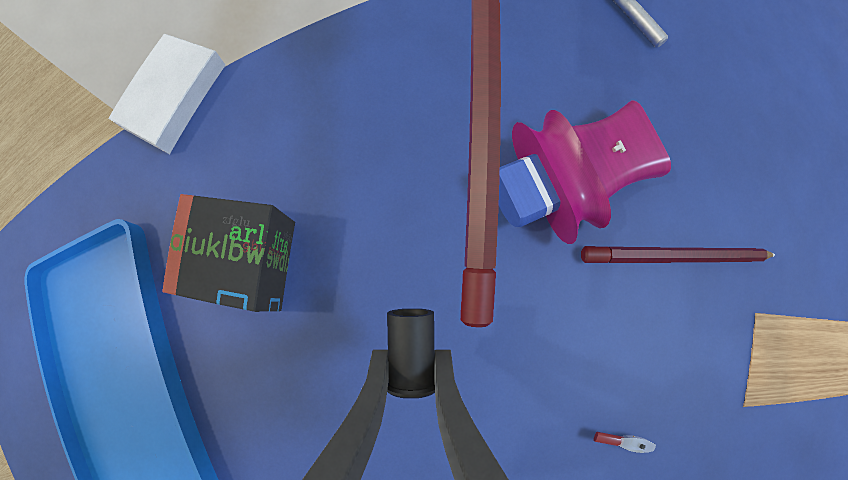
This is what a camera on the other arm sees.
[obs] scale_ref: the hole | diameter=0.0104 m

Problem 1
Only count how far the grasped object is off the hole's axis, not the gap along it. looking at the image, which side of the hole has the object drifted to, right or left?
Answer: right

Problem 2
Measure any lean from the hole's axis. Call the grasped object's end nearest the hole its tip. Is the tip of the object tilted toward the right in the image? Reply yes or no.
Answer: no

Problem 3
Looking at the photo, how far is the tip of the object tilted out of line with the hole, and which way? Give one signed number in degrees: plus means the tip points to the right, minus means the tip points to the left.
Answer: -3°

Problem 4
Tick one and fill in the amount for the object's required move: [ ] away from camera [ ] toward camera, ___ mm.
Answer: Away from camera, 23 mm

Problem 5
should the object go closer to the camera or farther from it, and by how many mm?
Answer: farther from the camera, 23 mm
